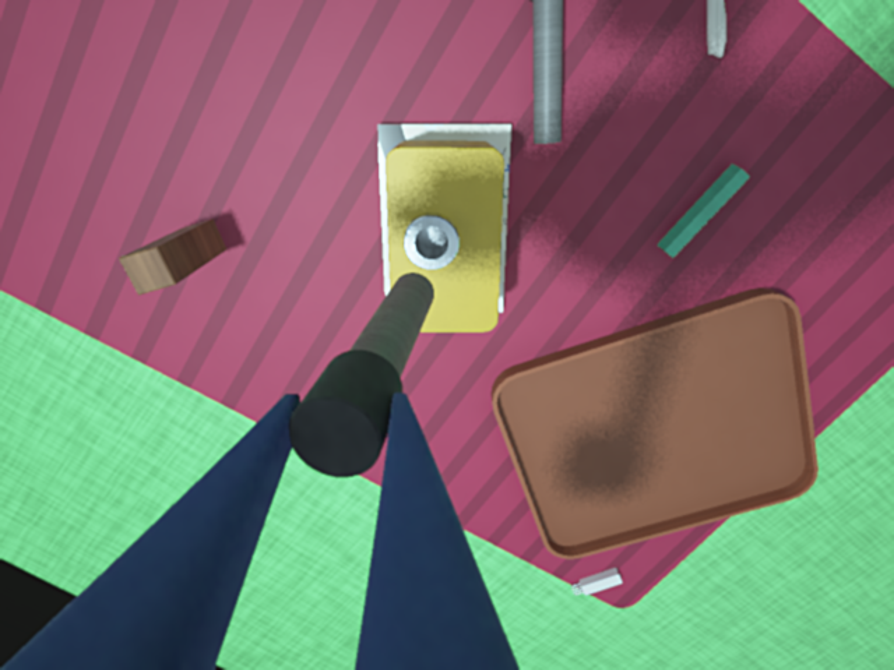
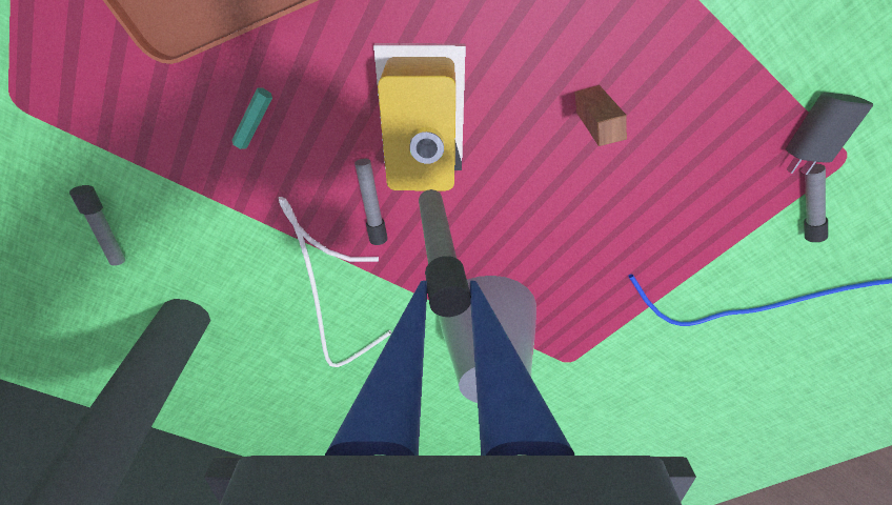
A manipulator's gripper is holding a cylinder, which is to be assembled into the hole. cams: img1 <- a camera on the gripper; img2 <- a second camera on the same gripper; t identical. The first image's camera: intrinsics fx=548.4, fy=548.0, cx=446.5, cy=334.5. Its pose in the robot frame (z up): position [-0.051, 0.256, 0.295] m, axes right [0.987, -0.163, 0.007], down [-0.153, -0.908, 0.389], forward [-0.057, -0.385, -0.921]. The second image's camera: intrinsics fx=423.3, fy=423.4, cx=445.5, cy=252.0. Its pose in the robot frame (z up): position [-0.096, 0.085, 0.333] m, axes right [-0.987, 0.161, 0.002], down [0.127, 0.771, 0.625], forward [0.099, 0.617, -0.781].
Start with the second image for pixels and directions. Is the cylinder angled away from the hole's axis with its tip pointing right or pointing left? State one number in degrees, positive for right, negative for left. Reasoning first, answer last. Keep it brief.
Tip at (430, 200)
50 mm back along its center line: (441, 256)
If it were straight, that would be at (427, 258)
The difference has a component of 13.9 px right
At about 2.19 px/mm, that's 13.9 / 2.19 = 6.3 mm
Its tail end leans asin(6.3 / 50) = 7° that way, so its tip points left
So: -7

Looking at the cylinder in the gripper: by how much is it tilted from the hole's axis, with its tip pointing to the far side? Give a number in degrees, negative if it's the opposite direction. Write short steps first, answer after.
If it were straight, the cylinder would be seen about 32° from end-on
It's seen about 31° from end-on
Its tail end leans 32 - 31 = 1° to the near side, so its tip points to the far side
So: +1

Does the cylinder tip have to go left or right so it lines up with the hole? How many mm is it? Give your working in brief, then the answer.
Tip at (430, 200), hole at (426, 148)
Gap along the axis ≈ 65.1 mm
Pushed straight in, it lands at (433, 148)
Its miss has a component of 6.3 px right
Scale that way ≈ 1.5 px/mm
Offset = 6.3 / 1.5 = 4.2 mm
So: Left, 4.2 mm
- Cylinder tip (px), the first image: (413, 292)
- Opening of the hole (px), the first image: (431, 243)
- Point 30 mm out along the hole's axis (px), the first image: (429, 262)
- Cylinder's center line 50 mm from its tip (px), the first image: (374, 364)
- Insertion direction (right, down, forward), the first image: [-0.01, -0.39, 0.92]
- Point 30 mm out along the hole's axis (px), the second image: (425, 169)
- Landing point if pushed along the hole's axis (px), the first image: (421, 243)

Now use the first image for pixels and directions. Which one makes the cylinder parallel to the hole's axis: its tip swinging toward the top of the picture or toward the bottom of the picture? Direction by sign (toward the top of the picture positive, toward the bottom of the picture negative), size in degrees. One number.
-1
